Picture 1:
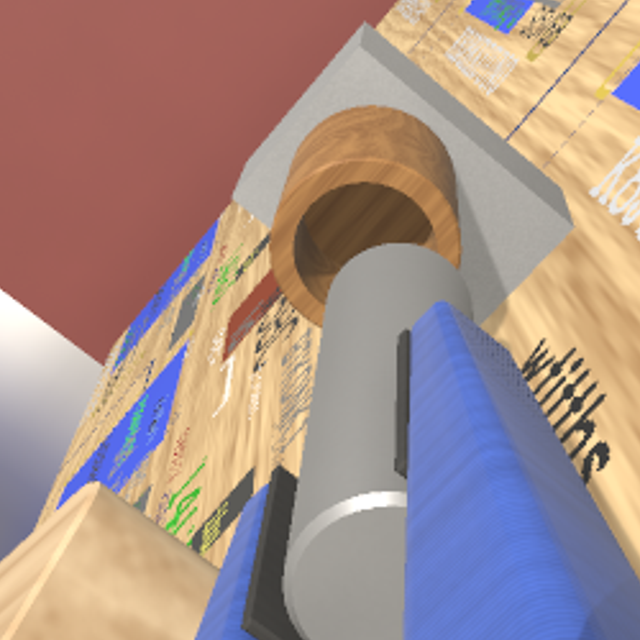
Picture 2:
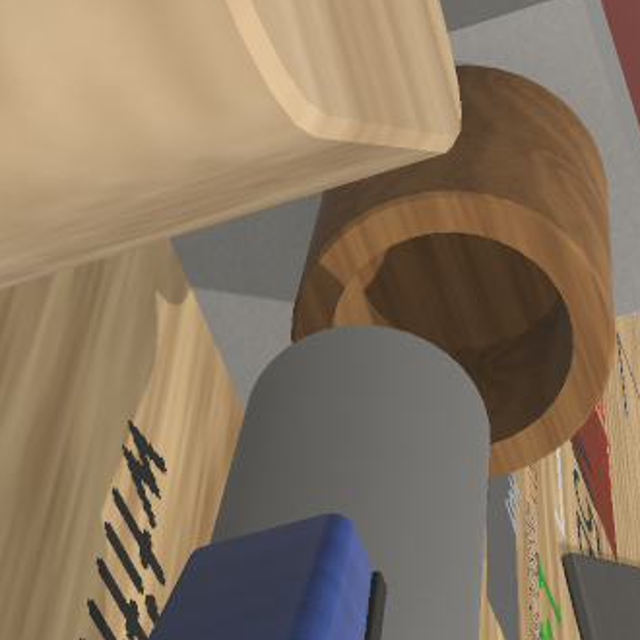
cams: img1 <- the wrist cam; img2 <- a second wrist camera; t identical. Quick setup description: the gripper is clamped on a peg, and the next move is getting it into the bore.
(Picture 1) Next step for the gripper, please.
Shift the peg 5 mm left and 4 mm toward the camera. Then push it straight in.
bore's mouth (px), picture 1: (364,251)
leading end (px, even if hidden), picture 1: (398,309)
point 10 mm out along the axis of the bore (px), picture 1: (362,276)
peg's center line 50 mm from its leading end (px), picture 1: (394,497)
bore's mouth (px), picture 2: (451,344)
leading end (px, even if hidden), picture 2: (367,429)
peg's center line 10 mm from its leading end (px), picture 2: (356,496)
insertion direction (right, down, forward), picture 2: [0.08, -0.51, 0.86]
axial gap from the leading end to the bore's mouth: 11 mm
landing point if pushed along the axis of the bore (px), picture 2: (378,364)
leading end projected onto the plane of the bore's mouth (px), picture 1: (400,280)
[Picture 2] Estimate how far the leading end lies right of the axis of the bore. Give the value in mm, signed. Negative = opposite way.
-6
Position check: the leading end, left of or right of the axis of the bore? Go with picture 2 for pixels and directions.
left
